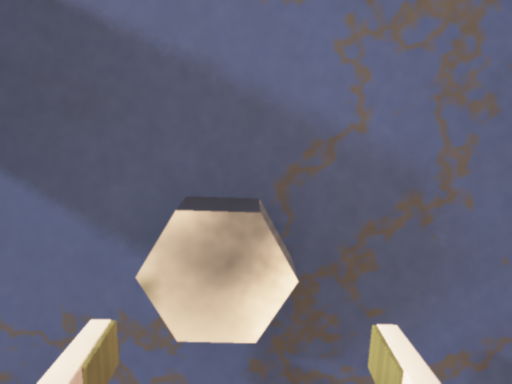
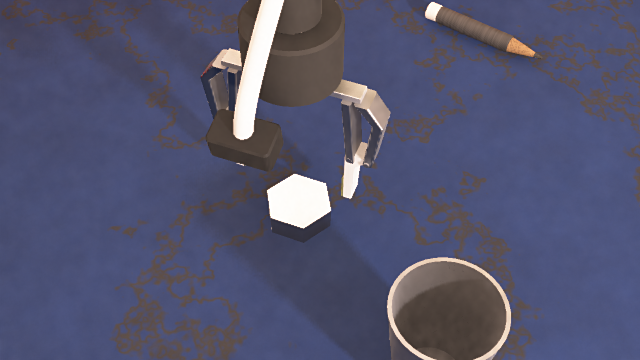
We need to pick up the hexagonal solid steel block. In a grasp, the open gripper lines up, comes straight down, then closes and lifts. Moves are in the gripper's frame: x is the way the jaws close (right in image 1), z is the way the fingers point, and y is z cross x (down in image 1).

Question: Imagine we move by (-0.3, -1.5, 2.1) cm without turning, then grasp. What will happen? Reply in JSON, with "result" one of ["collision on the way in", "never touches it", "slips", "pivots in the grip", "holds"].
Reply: {"result": "holds"}

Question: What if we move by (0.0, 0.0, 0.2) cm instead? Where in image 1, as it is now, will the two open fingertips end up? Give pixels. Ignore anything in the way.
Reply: (120, 337) and (367, 342)

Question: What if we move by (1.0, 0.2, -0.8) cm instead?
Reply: (139, 361) and (404, 365)
